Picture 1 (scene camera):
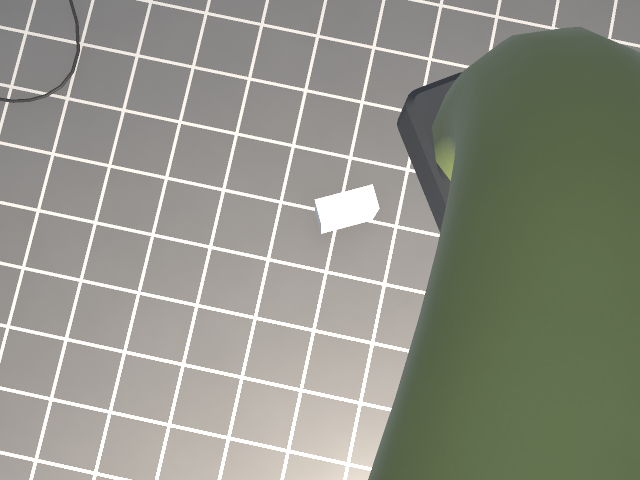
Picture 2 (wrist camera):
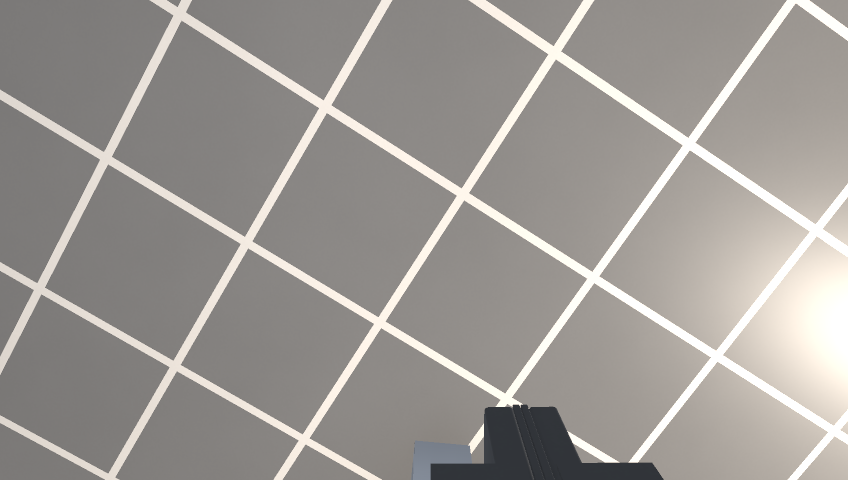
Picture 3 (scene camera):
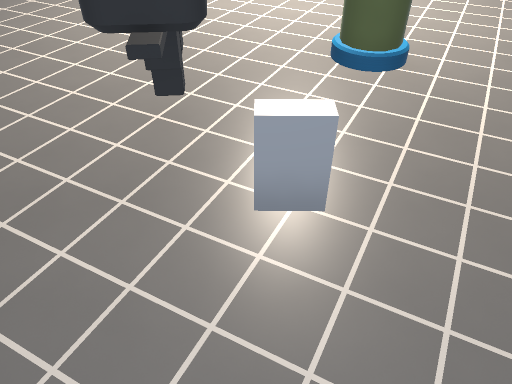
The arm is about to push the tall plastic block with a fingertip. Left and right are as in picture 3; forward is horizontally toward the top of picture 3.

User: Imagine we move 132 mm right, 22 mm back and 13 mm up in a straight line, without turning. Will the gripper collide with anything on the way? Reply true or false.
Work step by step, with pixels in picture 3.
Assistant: Path of the gripper's tip: [170, 91] to [407, 87]
Height above the table: 78 mm to 91 mm
Nothing is in the way.
Answer: false
